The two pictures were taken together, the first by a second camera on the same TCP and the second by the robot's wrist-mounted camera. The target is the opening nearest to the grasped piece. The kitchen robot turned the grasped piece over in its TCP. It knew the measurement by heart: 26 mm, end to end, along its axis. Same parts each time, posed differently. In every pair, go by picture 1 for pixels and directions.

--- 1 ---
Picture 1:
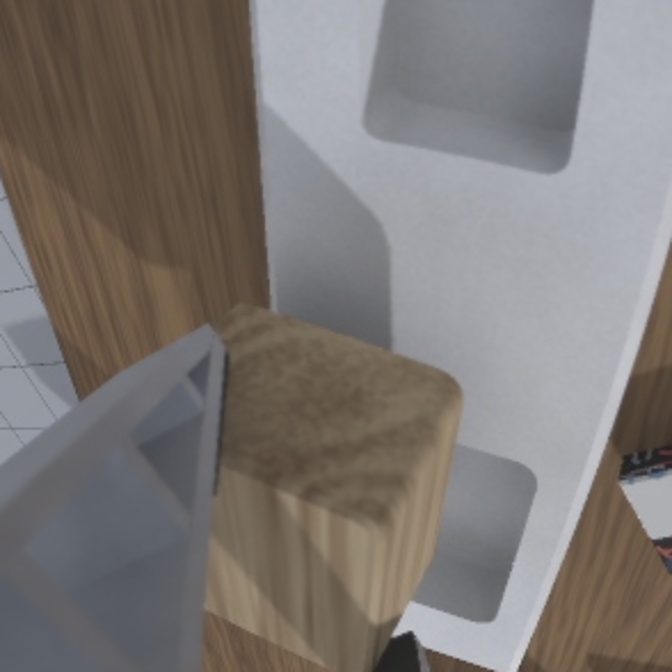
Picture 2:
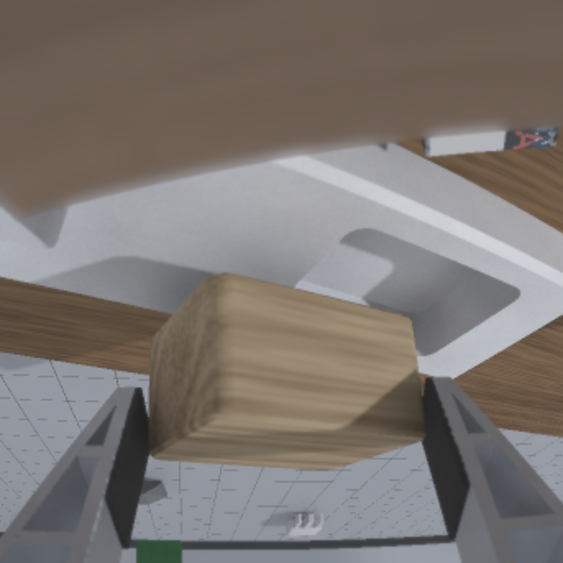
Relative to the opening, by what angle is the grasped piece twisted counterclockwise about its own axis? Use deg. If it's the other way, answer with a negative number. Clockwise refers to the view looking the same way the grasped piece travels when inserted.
-2
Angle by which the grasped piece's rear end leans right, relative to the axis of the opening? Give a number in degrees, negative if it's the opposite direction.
-4
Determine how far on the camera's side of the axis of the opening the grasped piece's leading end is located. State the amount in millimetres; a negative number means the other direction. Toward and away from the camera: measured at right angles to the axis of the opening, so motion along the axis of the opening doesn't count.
19.6
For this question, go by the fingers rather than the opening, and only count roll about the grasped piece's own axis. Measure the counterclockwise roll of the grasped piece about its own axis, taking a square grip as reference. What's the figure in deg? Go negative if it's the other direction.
-32

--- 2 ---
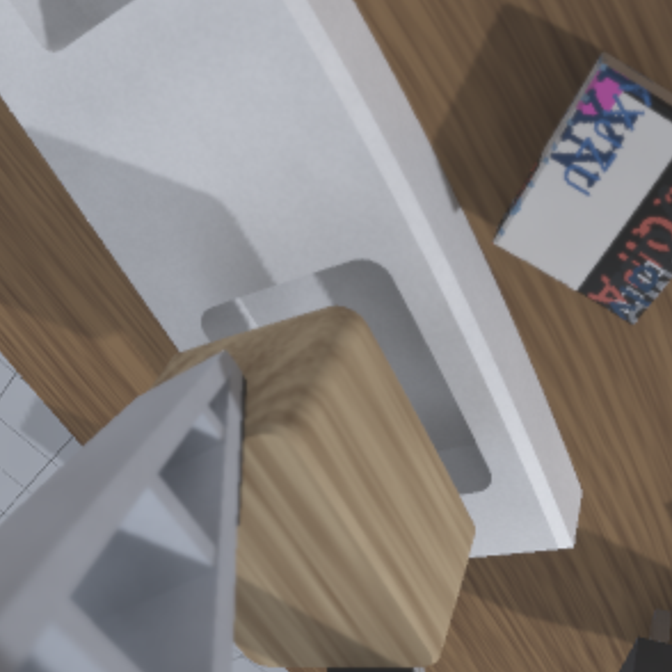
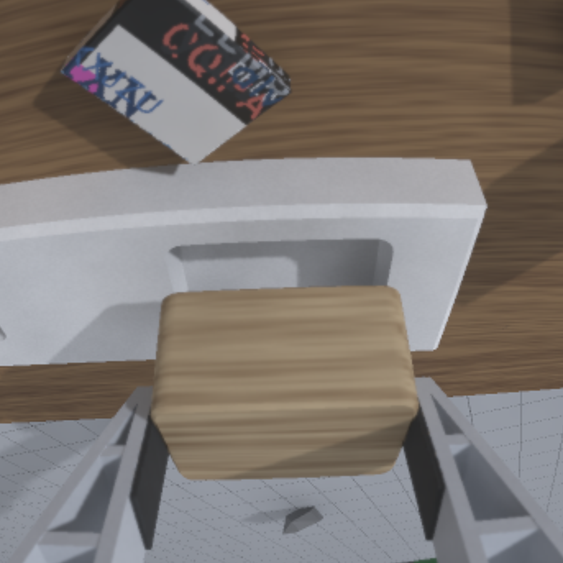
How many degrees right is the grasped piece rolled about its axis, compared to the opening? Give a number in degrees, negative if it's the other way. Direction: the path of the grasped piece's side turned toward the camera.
0
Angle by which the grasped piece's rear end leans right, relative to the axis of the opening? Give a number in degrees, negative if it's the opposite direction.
0
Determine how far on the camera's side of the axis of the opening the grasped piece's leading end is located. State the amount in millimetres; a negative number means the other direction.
0.0
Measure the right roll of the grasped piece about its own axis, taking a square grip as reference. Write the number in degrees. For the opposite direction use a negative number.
0

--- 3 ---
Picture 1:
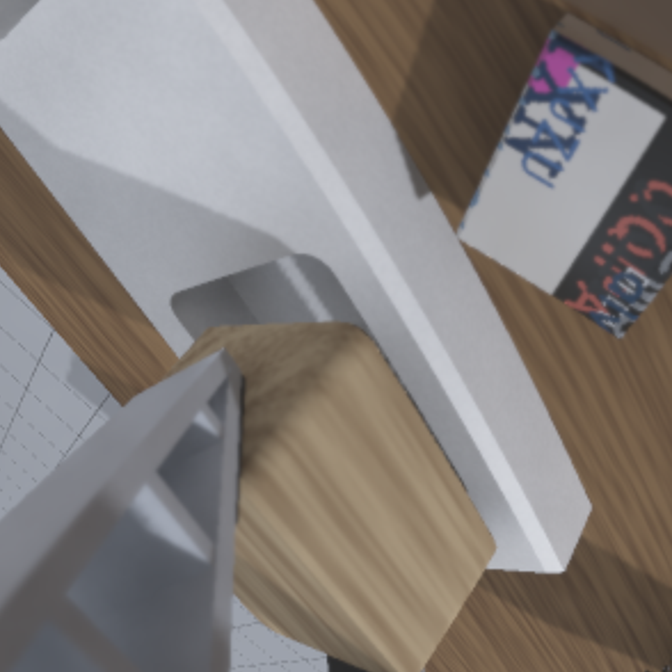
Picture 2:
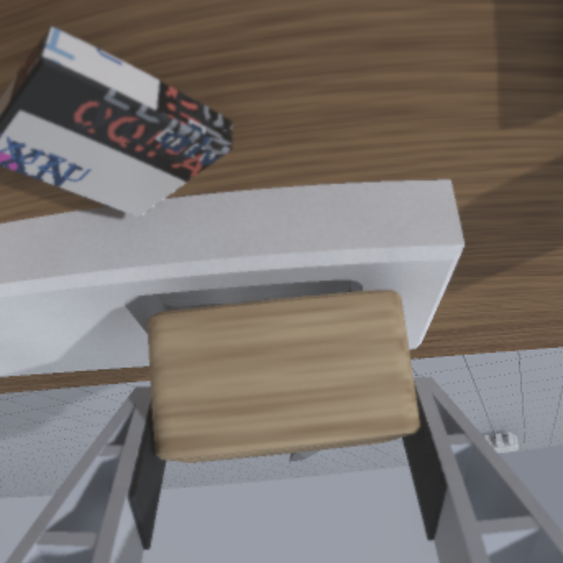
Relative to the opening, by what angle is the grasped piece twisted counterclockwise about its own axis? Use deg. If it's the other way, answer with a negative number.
-3
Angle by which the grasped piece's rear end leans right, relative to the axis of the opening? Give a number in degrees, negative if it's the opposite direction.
-1
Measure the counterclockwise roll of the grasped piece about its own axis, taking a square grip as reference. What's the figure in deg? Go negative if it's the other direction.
0

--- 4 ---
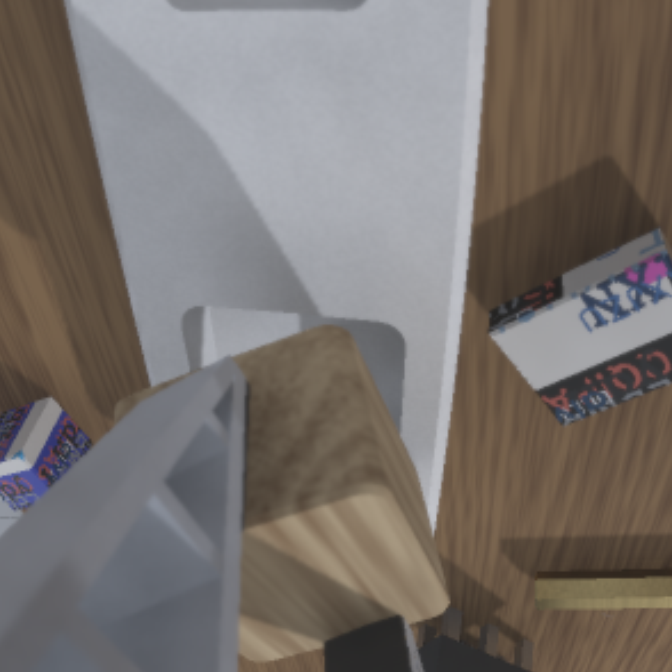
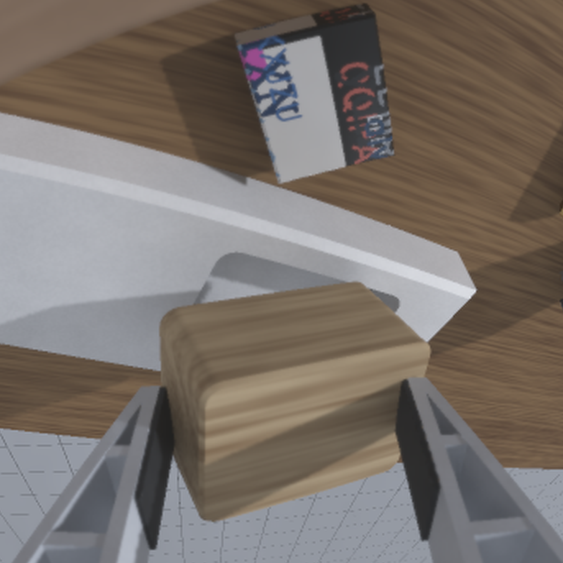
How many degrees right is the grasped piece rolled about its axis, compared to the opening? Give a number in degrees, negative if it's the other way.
-17
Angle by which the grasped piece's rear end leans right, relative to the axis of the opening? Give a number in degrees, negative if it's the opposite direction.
21
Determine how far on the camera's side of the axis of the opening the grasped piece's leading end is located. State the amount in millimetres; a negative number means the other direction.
7.8
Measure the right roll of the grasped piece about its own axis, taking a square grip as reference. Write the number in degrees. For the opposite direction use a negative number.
8
